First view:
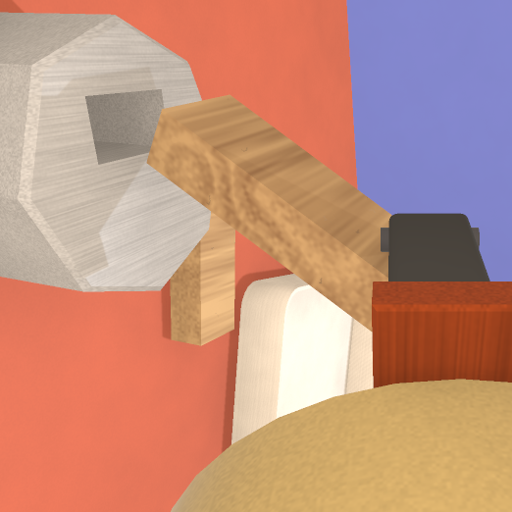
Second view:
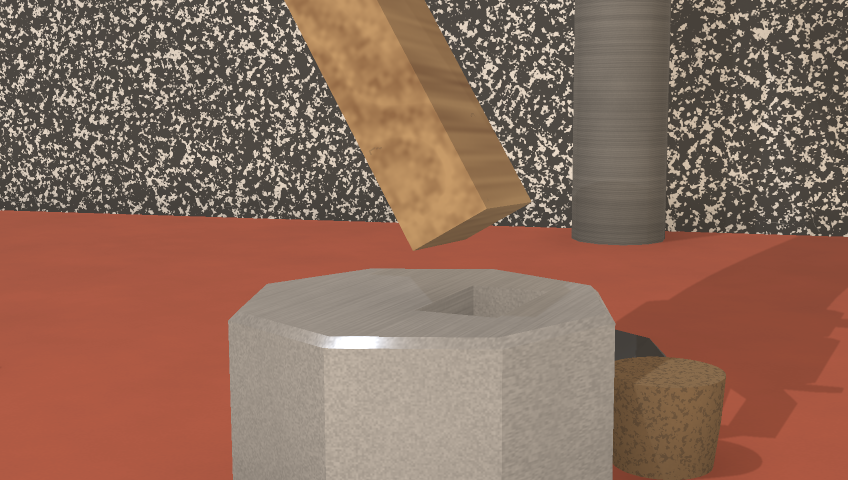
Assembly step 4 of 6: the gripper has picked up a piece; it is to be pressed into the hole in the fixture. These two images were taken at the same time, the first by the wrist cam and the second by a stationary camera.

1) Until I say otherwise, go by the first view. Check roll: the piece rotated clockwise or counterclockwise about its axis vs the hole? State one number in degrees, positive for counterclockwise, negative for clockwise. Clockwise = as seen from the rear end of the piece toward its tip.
4
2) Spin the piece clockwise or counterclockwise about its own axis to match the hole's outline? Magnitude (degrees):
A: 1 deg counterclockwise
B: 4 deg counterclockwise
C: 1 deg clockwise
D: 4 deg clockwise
D
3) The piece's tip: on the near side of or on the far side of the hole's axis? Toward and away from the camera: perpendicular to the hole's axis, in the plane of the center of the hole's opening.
Far side
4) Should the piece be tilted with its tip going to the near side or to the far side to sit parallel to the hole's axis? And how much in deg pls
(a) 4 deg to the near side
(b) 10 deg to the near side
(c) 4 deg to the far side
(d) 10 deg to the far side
c
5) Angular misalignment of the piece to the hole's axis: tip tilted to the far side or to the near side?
Near side
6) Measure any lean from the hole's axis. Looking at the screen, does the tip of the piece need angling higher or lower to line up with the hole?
Lower
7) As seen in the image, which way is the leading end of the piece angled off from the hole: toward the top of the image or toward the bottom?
top
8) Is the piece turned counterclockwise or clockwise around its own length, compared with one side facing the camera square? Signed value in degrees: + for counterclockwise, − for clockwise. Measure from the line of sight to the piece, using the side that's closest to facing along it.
32
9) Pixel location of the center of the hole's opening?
[131, 124]
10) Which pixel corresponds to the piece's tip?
[190, 127]
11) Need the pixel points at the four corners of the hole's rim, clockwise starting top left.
[85, 96], [161, 89], [169, 147], [98, 164]
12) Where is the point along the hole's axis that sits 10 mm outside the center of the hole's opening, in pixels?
[162, 127]
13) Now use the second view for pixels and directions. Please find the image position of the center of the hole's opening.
[484, 300]
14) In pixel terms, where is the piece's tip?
[475, 225]
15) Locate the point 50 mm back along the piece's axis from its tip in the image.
[360, 5]
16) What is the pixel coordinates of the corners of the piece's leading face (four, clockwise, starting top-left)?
[413, 251], [486, 208], [531, 201], [465, 239]
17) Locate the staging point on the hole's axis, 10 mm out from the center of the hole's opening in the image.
[484, 251]
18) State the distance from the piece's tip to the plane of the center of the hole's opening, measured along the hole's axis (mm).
15.7 mm
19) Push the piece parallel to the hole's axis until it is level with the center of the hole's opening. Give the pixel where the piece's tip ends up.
[475, 304]
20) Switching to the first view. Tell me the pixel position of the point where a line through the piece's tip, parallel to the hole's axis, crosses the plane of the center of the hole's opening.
[143, 123]
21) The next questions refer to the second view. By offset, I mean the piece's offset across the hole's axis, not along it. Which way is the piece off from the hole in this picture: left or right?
left
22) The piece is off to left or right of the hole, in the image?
Left
